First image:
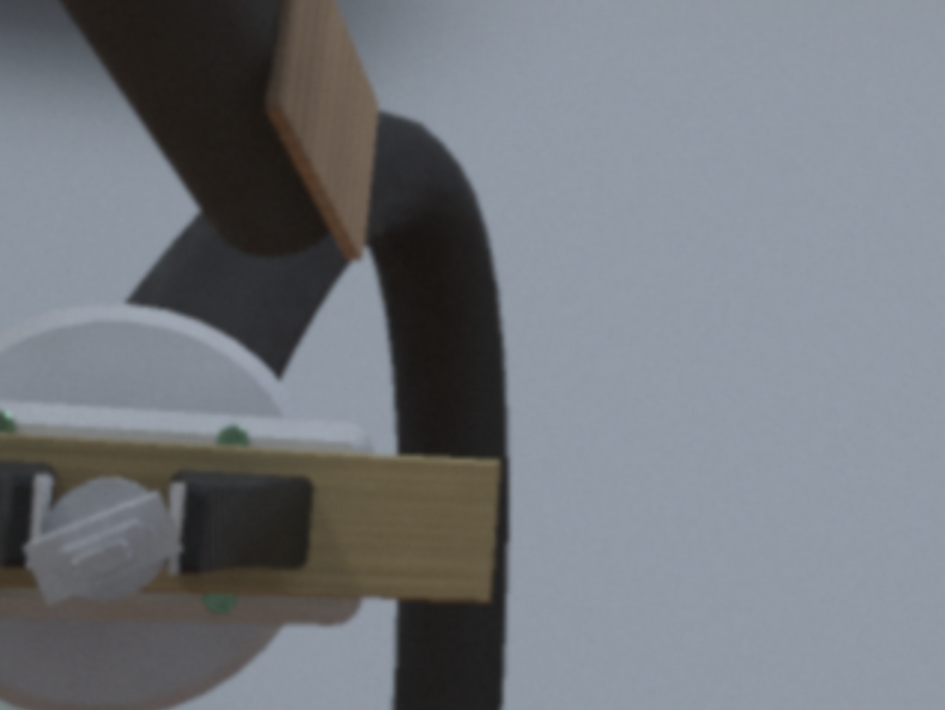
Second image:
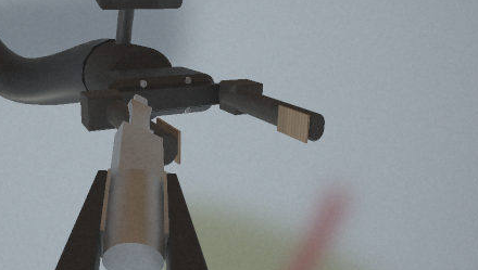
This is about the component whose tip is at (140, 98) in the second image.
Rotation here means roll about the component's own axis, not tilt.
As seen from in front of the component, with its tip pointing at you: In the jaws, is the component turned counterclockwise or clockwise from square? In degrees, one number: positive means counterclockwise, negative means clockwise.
26

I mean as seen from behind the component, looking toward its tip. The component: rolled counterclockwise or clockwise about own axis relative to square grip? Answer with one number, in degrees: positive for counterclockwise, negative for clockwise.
-26

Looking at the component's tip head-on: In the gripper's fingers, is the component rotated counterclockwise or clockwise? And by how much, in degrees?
counterclockwise, 26 deg

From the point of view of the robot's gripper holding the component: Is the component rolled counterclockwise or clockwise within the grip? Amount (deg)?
clockwise, 26 deg
